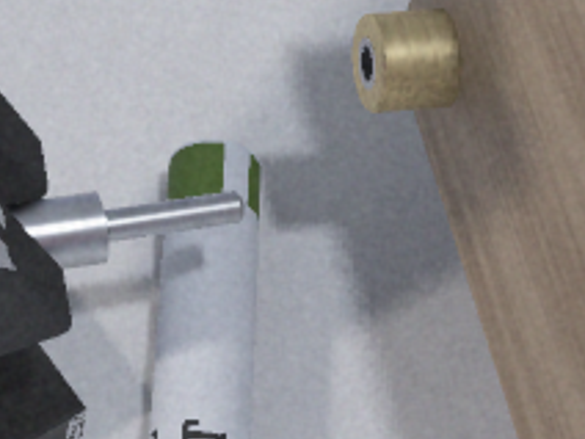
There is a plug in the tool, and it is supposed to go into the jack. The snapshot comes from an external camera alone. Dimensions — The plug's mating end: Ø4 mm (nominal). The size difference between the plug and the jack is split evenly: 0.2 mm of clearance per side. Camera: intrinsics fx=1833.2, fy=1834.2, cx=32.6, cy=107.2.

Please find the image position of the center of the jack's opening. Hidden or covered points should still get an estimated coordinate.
(367, 63)
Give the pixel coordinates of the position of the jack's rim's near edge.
(372, 62)
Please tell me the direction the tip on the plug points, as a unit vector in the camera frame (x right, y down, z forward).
[0.98, -0.13, 0.17]
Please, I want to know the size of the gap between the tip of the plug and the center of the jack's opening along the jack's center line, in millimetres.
15.2
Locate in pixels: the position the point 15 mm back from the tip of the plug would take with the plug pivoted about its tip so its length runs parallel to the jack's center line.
(122, 216)
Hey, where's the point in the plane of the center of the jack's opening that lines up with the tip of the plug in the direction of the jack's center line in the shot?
(359, 196)
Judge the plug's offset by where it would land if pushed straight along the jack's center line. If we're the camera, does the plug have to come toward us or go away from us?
toward us
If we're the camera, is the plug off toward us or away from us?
away from us
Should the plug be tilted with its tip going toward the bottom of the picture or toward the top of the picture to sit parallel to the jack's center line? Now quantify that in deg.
3.5° down
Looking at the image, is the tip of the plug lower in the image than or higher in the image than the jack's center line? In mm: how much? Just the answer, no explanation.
16.2 mm lower
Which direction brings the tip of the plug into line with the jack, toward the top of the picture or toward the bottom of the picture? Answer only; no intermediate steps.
Up
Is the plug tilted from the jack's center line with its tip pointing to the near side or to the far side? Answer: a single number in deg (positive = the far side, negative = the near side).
1.9
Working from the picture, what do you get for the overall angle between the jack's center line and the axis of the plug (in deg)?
4.0
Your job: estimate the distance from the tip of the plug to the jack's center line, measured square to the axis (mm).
17.8
